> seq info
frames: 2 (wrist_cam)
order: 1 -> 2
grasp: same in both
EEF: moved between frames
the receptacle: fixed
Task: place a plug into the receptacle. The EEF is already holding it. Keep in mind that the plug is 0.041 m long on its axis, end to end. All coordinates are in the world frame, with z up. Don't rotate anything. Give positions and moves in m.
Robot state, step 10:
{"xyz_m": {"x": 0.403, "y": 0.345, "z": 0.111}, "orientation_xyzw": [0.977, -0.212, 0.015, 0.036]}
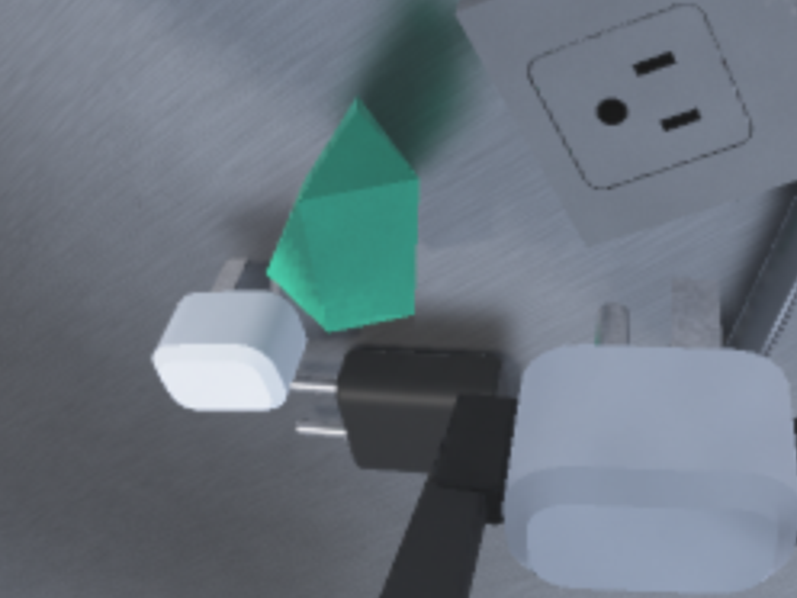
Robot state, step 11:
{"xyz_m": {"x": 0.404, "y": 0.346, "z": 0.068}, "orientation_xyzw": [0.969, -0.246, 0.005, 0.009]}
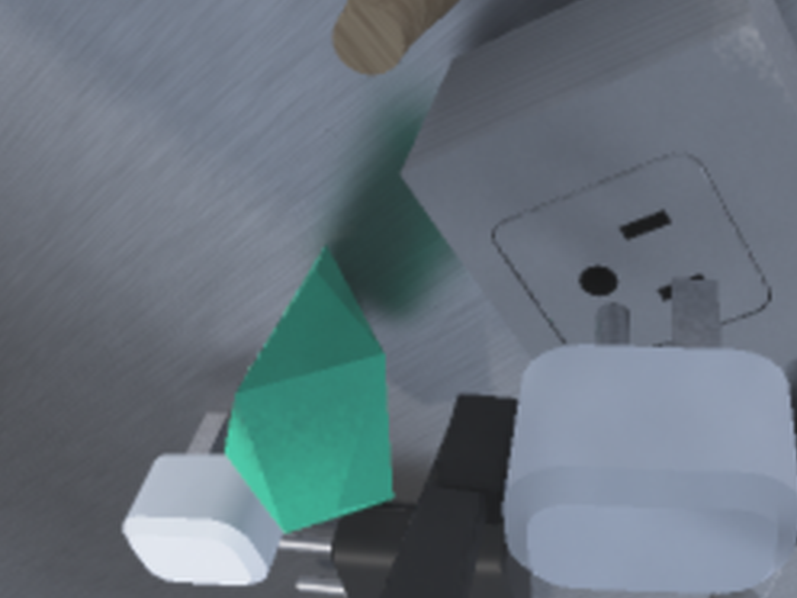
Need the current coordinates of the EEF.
{"x": 0.404, "y": 0.346, "z": 0.068}
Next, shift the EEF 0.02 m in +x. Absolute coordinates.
{"x": 0.424, "y": 0.346, "z": 0.068}
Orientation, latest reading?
[0.969, -0.246, 0.005, 0.009]
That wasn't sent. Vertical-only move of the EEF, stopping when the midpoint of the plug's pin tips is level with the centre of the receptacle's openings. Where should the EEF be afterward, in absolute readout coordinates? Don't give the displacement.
{"x": 0.404, "y": 0.346, "z": 0.058}
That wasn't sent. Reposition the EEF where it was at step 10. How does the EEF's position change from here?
{"x": -0.001, "y": -0.001, "z": 0.043}
